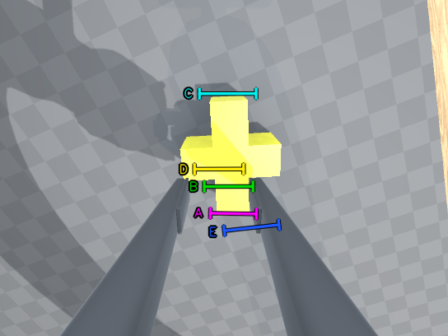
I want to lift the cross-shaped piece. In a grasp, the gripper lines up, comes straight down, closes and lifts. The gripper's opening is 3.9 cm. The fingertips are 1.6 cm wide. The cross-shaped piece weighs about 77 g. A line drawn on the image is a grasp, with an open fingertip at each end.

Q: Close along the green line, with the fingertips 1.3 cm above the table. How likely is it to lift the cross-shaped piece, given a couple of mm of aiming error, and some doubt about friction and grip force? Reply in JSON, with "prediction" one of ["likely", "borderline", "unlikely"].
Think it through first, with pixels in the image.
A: Open fingertips: (204, 186) and (252, 186)
Way in: clear.
The fingers overlap it by 1.5 cm from their tips.
Width at the pads: 2.3 cm
Once gripped, the pads press on it head-on.
Weight: about 77 g
Center of mass: (230, 155), 2.8 cm horizontally from the middle of where it's gripped
The pads can hold that.
Answer: {"prediction": "likely"}
